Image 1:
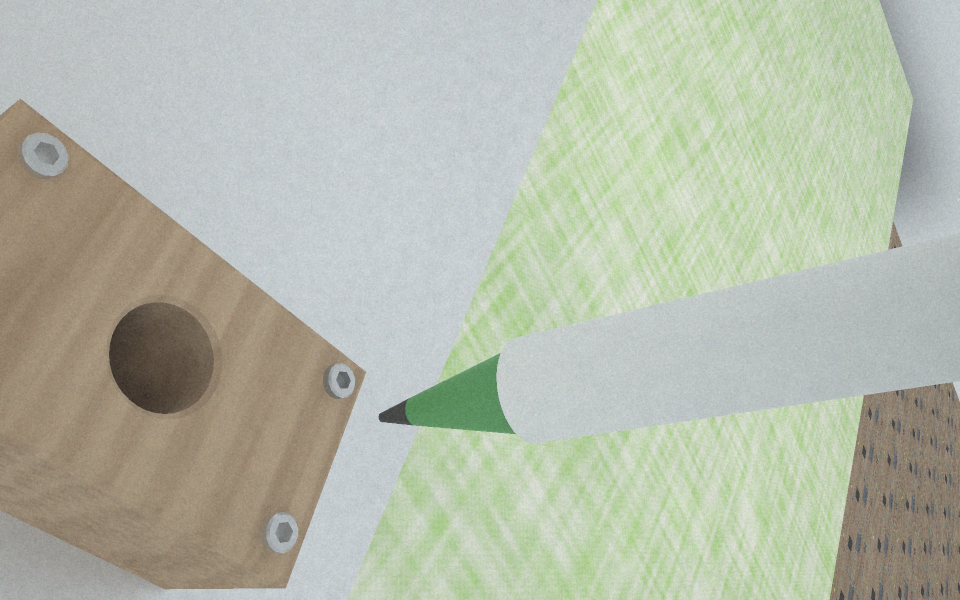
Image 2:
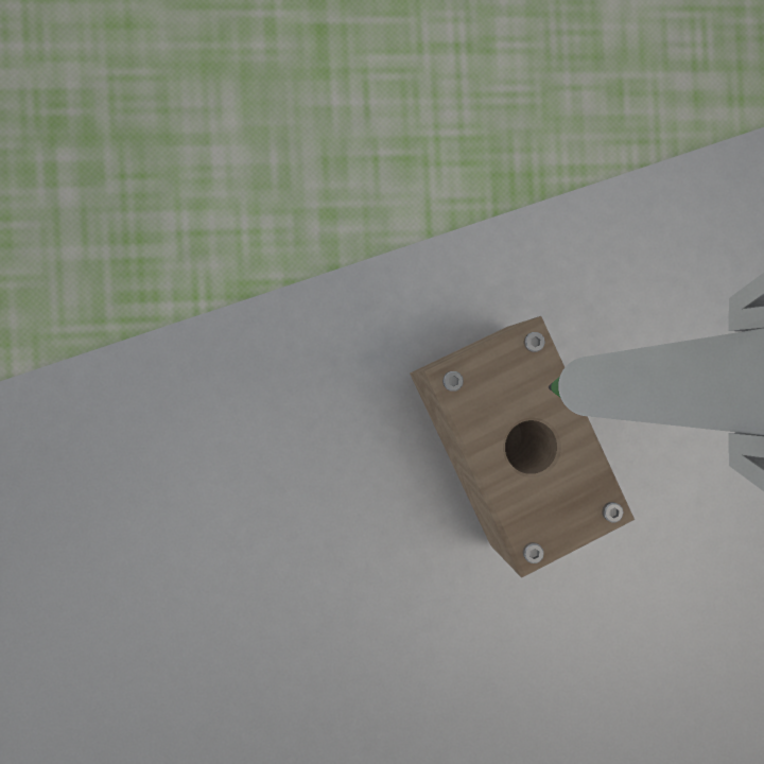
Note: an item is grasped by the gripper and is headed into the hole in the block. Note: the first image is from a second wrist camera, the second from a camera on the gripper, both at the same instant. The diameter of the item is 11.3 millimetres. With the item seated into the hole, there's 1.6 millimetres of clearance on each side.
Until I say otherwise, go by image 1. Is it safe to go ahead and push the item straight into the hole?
No. Swing the item's tail end 3 degrees toward the viewer, pivoting on its leading end. Move the item 14 mm toward the top of the picture and 10 mm toward the viewer. Then push it straight in.
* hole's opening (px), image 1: [167, 356]
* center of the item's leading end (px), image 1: [381, 417]
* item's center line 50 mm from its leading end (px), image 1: [806, 336]
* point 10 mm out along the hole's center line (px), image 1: [212, 342]
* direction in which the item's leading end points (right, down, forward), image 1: [-0.80, 0.22, 0.56]
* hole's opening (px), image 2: [532, 447]
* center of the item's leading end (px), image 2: [550, 387]
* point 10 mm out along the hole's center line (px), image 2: [545, 452]
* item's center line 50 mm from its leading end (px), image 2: [671, 384]
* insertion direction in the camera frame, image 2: [-0.08, 0.00, 1.00]
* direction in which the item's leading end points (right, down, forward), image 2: [-0.04, 0.02, 1.00]
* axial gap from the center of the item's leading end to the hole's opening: 25 mm
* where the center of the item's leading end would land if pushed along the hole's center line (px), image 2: [515, 386]
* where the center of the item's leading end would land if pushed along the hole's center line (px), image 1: [256, 440]
